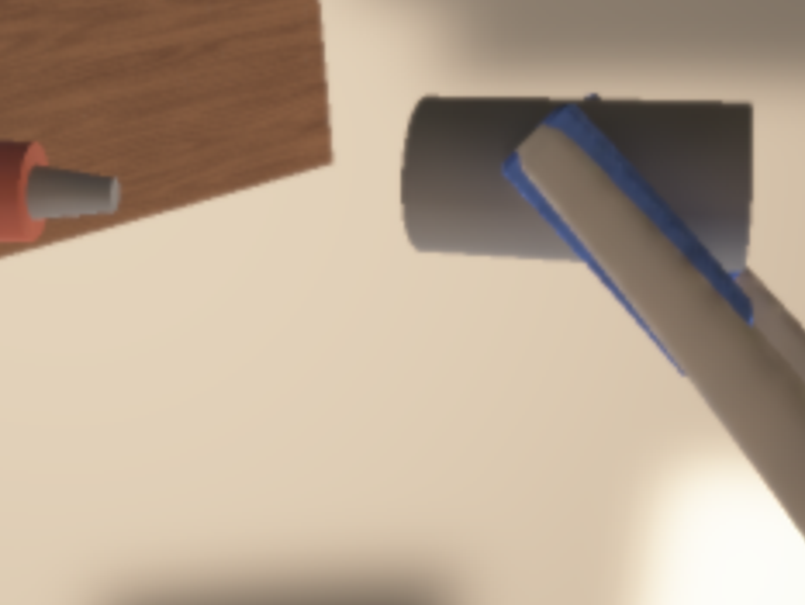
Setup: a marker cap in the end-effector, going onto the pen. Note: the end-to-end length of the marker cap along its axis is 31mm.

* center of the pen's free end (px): x=115, y=194
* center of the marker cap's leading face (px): x=421, y=173
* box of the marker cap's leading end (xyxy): [400, 96, 440, 251]
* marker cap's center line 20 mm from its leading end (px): x=628, y=182
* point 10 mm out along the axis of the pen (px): x=221, y=198
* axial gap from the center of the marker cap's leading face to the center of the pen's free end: 29 mm
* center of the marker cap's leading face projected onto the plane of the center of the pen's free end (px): x=130, y=166
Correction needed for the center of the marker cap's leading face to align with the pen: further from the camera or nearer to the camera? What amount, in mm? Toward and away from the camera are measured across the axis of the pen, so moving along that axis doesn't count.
6 mm nearer
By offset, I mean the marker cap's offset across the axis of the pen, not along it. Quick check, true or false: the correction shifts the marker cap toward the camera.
True
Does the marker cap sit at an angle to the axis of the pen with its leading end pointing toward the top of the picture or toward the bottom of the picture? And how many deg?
1° up
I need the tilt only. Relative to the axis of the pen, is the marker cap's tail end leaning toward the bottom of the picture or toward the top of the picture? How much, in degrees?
1° down
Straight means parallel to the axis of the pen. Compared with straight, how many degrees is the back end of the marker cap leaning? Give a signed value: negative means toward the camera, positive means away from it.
-18°
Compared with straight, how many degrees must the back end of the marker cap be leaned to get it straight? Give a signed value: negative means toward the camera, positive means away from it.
+18°
